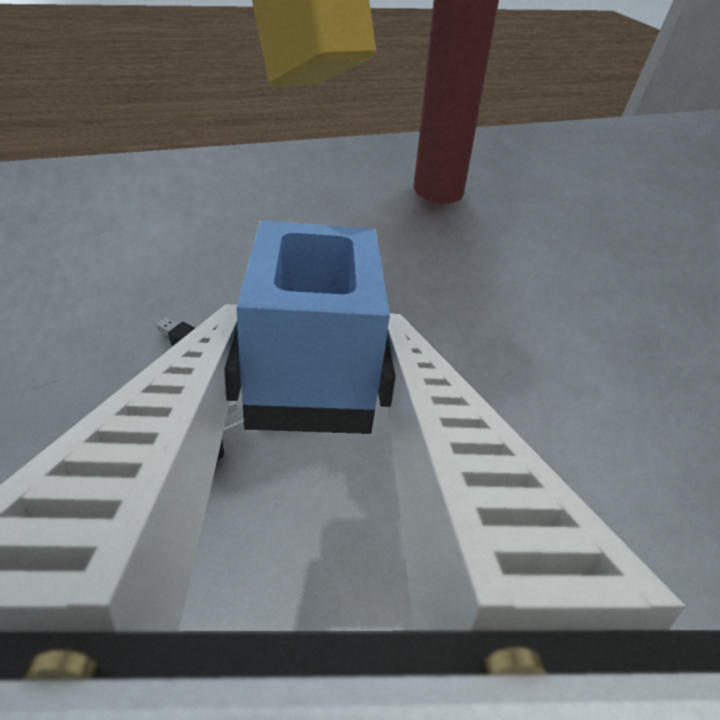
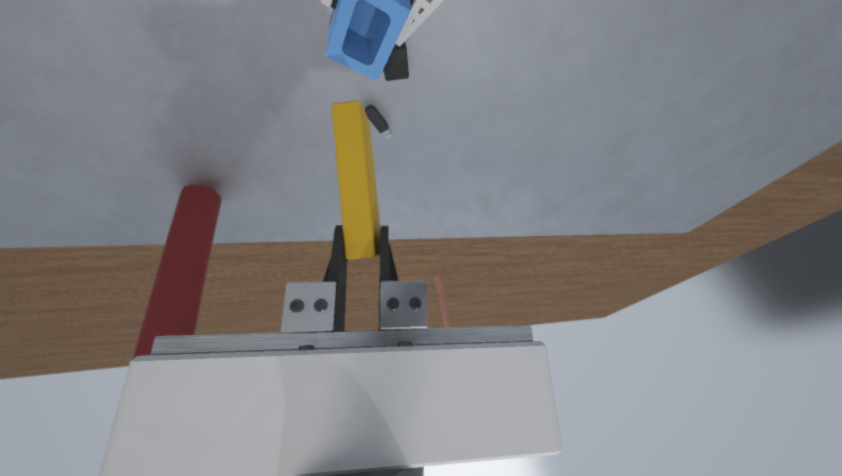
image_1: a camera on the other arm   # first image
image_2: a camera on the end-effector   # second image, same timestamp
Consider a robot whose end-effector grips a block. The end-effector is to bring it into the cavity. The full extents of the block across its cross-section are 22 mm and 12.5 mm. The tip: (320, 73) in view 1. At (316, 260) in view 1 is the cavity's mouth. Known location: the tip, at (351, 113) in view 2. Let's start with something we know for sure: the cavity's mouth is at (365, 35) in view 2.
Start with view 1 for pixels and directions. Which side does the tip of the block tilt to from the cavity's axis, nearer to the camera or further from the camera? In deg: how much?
19.1 degrees nearer

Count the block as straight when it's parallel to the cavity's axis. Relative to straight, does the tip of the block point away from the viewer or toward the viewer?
toward

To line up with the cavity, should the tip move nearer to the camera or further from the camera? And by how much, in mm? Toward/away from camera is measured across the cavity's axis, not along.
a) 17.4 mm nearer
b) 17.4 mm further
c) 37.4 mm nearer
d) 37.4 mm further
a

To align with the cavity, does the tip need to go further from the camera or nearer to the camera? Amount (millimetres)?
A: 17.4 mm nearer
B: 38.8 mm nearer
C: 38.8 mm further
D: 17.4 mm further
A

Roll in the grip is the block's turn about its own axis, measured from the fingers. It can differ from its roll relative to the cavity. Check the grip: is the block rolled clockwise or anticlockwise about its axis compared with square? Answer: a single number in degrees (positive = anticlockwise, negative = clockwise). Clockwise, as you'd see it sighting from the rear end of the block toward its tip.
8.3

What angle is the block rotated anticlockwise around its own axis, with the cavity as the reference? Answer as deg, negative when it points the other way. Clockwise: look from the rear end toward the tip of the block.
33.6

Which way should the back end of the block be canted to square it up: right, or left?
It should be canted right.

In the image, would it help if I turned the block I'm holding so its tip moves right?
No
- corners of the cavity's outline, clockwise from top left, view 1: (282, 231), (352, 236), (357, 295), (272, 290)
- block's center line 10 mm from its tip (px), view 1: (310, 13)
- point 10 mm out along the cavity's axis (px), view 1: (318, 213)
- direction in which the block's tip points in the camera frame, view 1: [0.17, 0.93, 0.34]
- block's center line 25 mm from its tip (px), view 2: (357, 168)
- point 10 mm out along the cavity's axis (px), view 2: (364, 49)
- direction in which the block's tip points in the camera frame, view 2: [-0.10, -0.99, 0.04]
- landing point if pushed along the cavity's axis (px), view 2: (354, 69)
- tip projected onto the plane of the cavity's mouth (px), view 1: (314, 225)

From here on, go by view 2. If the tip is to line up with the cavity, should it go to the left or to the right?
right

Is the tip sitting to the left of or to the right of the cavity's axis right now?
left

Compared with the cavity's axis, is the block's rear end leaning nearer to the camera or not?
no

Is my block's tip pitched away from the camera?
No.
